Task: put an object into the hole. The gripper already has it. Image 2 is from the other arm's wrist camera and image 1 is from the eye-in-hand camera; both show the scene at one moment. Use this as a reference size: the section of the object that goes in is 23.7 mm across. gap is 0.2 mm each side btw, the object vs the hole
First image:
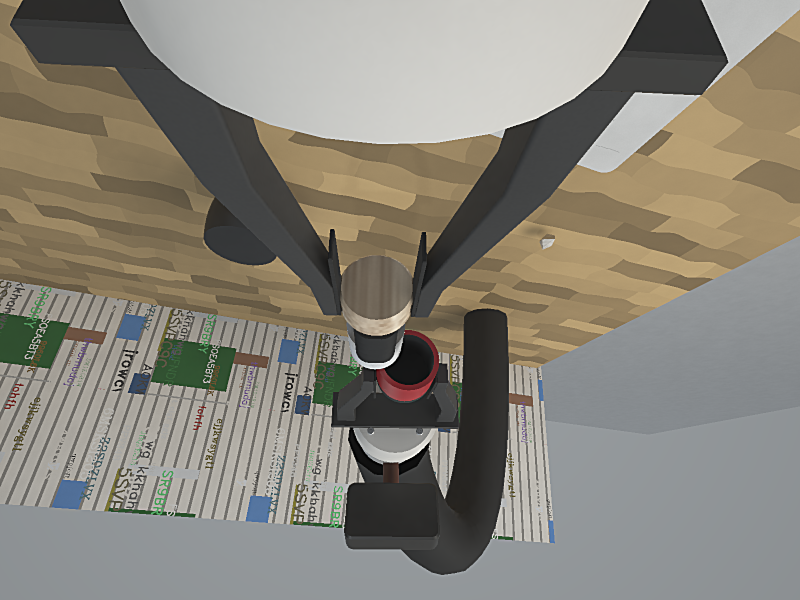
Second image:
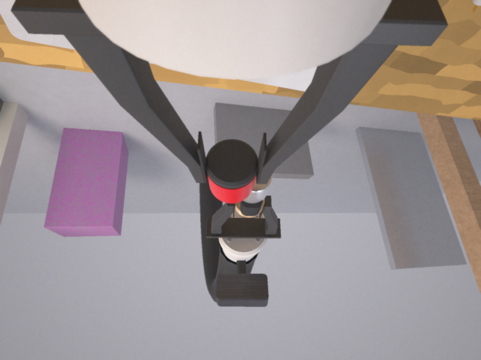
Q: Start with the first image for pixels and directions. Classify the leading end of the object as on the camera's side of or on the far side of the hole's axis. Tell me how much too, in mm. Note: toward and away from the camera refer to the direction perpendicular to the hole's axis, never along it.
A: 4.0 mm to the far side
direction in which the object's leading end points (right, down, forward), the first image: [-0.05, 0.41, 0.91]
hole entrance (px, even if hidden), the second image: [231, 182]
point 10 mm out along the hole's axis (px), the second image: [231, 187]

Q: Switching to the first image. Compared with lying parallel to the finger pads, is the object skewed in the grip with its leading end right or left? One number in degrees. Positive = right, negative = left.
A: 0
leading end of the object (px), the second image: [254, 175]
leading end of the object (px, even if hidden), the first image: [375, 344]
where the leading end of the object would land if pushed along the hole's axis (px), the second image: [254, 174]

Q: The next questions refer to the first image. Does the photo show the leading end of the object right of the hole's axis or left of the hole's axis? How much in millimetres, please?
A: 15.8 mm left

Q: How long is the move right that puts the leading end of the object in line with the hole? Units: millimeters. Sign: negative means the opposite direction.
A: 15.8
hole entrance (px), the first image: [408, 359]
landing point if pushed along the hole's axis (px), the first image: [375, 346]
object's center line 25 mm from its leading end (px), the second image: [251, 188]

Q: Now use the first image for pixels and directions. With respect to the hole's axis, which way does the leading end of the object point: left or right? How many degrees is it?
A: 0°
